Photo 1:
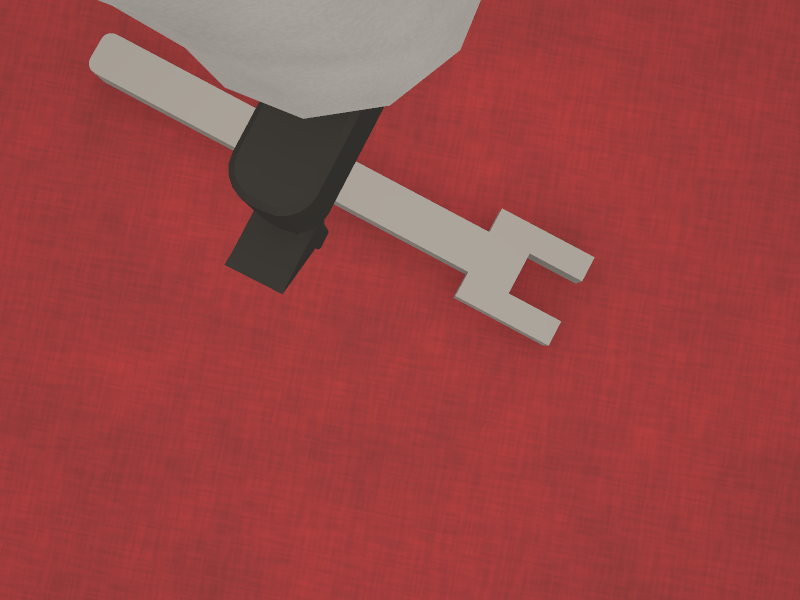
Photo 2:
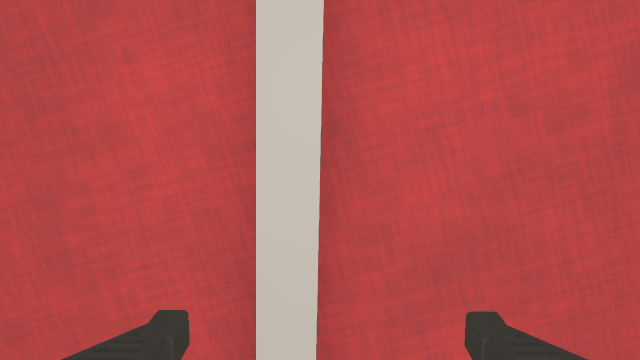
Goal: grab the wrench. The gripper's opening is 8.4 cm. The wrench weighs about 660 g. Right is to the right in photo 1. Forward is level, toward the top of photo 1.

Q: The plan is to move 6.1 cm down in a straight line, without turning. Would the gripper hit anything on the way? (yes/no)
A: yes
